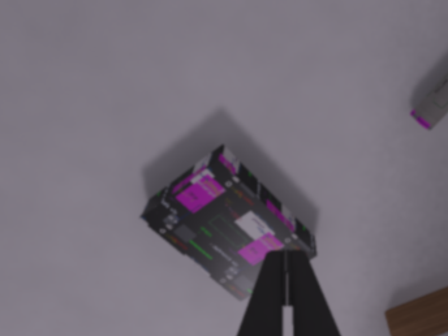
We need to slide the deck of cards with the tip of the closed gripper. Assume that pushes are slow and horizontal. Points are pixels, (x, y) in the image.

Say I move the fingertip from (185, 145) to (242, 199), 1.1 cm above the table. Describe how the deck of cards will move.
It slides, and turns clockwise by about 25° (seen from above).
